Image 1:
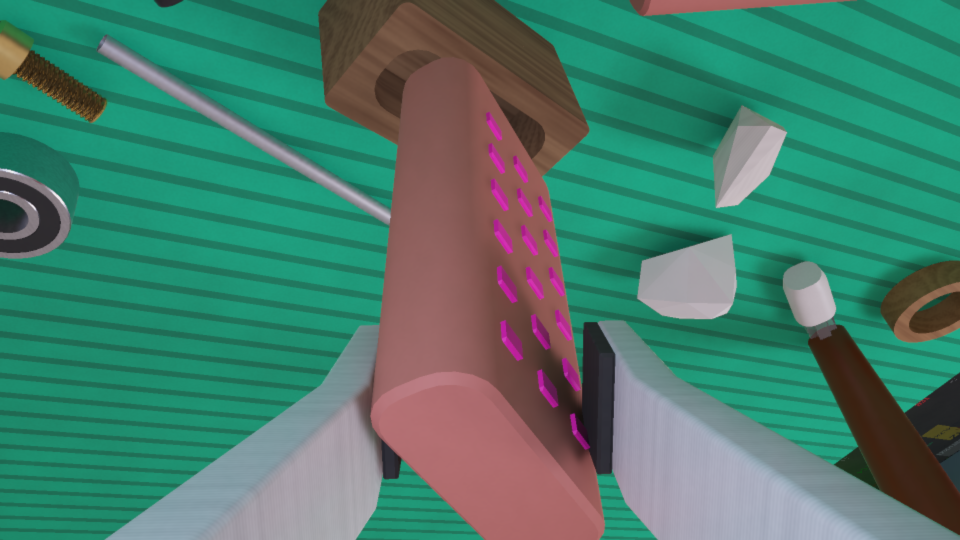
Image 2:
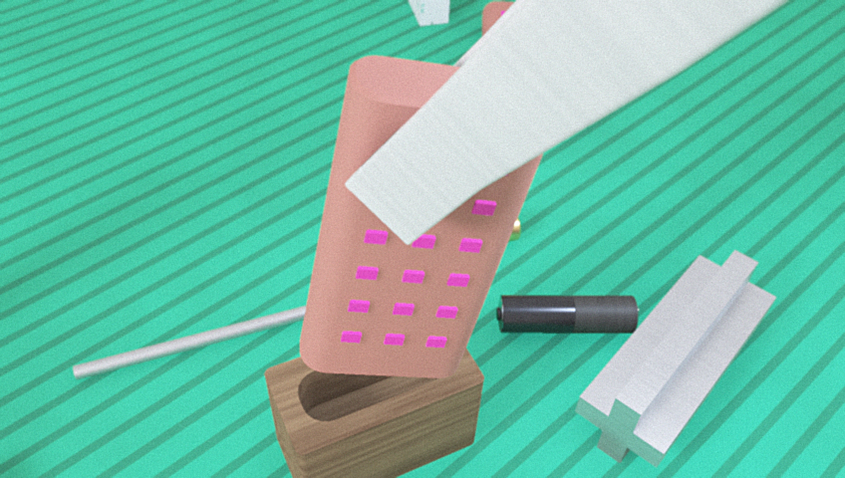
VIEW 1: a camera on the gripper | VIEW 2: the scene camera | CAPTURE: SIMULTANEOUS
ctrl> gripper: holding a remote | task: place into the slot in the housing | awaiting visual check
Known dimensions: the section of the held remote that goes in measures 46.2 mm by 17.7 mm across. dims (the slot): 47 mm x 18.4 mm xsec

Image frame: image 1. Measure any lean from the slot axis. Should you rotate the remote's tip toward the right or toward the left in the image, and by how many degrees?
Toward the left, 6°

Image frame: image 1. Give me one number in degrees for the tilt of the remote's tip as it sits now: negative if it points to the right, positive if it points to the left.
-6°

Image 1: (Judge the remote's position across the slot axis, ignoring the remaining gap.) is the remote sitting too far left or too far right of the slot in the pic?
too far right

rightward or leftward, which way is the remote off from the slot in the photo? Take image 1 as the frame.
rightward

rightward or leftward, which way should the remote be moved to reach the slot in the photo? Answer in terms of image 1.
leftward

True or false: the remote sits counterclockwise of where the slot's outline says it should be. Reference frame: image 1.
False.

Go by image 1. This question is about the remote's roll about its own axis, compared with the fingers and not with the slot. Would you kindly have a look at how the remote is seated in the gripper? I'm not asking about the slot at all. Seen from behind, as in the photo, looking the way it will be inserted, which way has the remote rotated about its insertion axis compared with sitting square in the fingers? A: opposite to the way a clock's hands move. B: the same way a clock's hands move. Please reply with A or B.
A

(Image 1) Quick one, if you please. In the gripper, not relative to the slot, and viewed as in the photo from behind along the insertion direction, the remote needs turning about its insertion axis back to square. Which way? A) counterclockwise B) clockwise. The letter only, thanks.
B

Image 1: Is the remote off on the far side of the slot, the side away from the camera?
No

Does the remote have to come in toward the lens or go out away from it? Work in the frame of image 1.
out

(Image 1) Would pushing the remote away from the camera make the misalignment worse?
No

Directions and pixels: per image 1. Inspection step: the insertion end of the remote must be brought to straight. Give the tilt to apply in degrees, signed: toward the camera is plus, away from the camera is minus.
10°

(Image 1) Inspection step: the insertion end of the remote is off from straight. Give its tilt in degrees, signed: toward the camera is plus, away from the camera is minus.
-10°

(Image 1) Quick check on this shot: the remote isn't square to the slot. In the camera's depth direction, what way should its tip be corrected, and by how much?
Toward the camera, 10°
